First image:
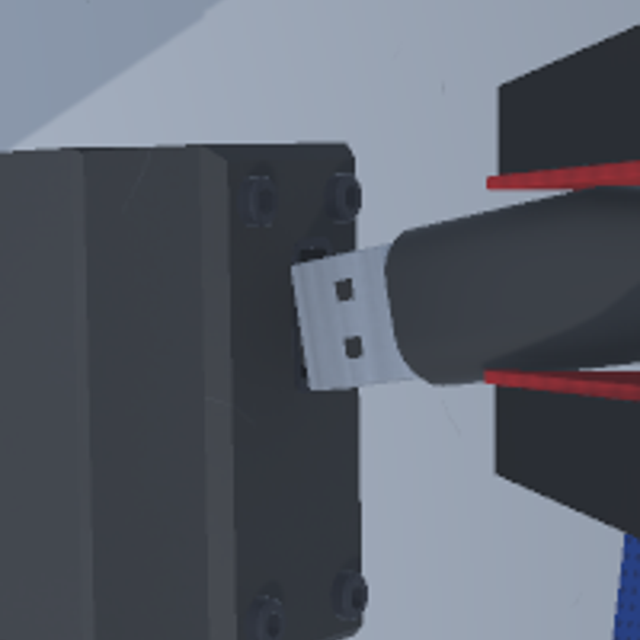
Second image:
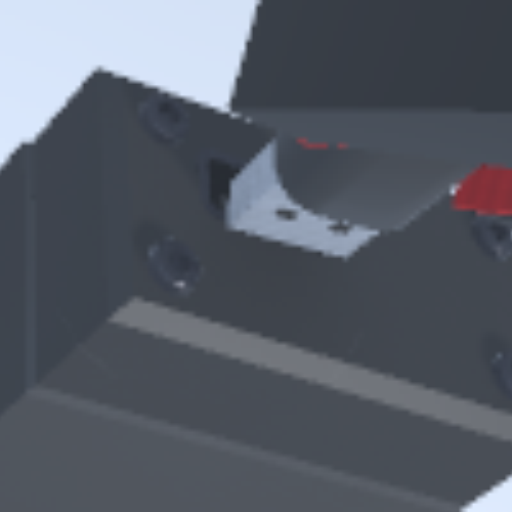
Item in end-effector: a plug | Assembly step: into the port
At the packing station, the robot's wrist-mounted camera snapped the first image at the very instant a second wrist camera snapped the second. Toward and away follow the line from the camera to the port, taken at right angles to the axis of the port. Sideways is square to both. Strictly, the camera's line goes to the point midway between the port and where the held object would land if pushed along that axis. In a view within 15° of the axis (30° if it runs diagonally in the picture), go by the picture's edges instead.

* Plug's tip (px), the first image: [316, 327]
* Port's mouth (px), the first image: [313, 314]
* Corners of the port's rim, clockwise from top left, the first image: [297, 249], [326, 247], [328, 378], [300, 383]
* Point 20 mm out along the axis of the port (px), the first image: [545, 321]
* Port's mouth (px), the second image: [266, 201]
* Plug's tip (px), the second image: [288, 219]
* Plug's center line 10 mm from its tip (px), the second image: [336, 178]
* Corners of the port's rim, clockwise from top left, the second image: [206, 156], [319, 195], [325, 244], [211, 206]
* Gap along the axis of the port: 1.7 mm
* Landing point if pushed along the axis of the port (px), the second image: [277, 229]
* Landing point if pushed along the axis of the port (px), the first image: [298, 326]

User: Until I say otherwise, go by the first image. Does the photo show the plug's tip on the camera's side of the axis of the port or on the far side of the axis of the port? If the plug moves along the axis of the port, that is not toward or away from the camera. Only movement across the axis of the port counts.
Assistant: Camera's side

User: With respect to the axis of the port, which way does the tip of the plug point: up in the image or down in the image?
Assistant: Down

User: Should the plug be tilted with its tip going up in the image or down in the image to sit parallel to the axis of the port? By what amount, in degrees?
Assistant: 10 degrees up

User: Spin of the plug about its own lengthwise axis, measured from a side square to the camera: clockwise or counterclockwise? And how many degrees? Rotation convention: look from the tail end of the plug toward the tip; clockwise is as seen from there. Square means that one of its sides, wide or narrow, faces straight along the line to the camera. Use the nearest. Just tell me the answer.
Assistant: 6 degrees clockwise

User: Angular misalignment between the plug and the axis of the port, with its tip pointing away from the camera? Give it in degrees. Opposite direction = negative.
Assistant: 15

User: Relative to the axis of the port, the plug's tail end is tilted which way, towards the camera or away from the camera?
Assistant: Towards

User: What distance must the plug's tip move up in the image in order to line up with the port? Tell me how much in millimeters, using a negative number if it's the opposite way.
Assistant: 1.2

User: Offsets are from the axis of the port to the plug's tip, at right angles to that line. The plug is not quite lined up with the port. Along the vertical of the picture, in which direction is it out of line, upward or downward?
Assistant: Downward
